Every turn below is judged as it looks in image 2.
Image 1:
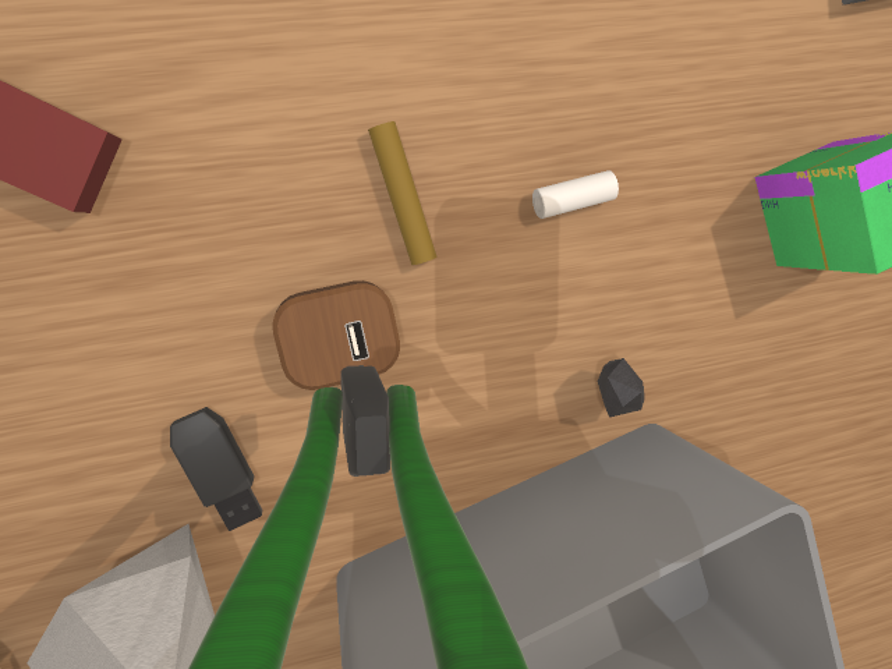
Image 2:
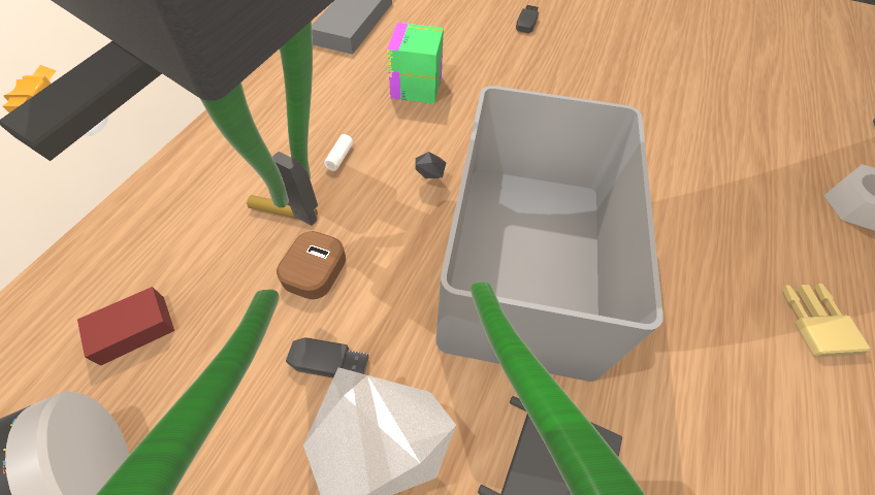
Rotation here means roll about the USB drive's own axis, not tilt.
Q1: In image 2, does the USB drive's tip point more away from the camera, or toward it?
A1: Away
